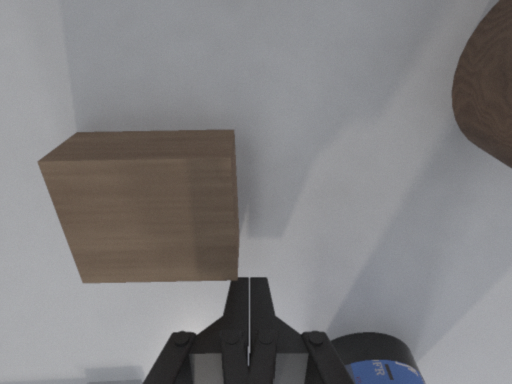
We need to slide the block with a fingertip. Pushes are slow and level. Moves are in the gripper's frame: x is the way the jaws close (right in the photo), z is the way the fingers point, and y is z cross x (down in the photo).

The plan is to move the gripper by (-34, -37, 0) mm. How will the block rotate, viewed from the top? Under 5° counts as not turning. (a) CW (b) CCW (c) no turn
c

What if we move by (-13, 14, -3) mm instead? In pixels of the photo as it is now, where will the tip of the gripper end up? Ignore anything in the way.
(217, 328)

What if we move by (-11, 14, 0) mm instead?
(221, 322)

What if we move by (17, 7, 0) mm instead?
(290, 311)

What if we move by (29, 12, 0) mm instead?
(318, 319)

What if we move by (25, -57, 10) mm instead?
(324, 157)

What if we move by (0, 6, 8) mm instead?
(249, 294)
